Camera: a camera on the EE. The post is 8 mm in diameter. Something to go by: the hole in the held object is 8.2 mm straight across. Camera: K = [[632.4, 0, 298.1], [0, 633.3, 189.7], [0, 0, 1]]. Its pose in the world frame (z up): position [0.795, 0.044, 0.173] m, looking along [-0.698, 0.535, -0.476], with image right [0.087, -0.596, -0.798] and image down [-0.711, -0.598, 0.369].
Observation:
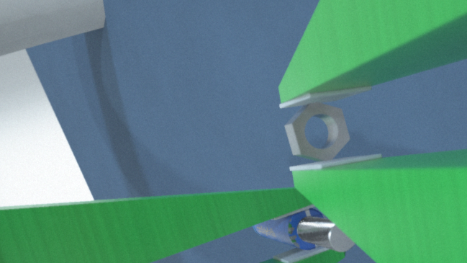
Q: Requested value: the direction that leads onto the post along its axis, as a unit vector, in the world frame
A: [-0.68, 0.70, -0.21]

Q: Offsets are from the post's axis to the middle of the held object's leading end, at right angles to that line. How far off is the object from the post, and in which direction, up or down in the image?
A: 26 mm up

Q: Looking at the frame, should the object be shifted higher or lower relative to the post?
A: Lower

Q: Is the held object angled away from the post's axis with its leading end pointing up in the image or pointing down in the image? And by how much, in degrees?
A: up, 0.6°

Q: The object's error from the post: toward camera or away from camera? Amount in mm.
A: Toward camera, 11 mm.

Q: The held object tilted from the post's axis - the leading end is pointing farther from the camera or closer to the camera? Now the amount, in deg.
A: farther, 1.0°

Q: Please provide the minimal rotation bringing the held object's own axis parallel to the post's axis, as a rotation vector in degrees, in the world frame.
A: [1, 1, 0]

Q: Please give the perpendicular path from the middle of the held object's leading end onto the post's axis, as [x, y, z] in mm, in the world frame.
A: [-20.1, -19.5, 0.1]
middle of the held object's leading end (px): (312, 133)
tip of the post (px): (343, 236)
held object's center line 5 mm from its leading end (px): (319, 131)
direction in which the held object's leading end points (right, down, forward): [-0.29, -0.03, 0.96]
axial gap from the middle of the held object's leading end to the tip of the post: 6 mm
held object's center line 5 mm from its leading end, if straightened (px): (319, 131)
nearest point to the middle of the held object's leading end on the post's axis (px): (351, 238)
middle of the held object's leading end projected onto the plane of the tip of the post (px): (305, 134)
